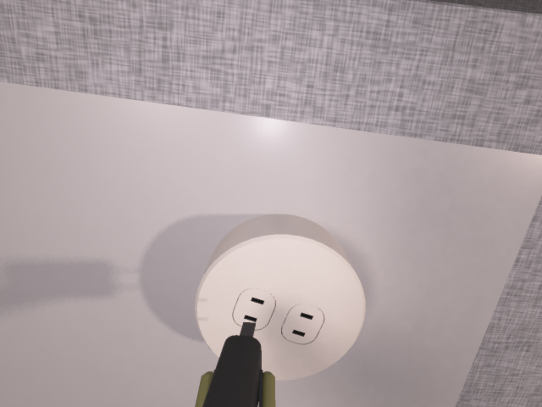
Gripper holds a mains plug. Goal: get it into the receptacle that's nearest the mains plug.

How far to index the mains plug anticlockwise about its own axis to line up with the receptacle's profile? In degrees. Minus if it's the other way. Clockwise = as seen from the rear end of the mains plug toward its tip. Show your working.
Across its tip, its midline runs from (243, 333) to (255, 334)
Matched to the receptacle, that would run from (244, 331) to (255, 336)
So it's rolled about 20° anticlockwise
Final answer: -20

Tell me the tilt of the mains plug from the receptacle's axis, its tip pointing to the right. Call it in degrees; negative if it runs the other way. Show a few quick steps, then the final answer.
Tip at (249, 333)
30 mm back along its center line: (237, 385)
If it were straight, that would be at (244, 388)
The difference has a component of 7.0 px to the left
At about 2.46 px/mm, that's 7.0 / 2.46 = 2.8 mm
Its rear end leans asin(2.8 / 30) = 5° that way, so its tip points to the right
Final answer: 5
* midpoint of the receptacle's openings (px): (254, 309)
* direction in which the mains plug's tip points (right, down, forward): [0.09, -0.24, 0.97]
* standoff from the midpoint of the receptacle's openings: 20.6 mm
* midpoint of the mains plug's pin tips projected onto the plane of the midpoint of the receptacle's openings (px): (252, 307)
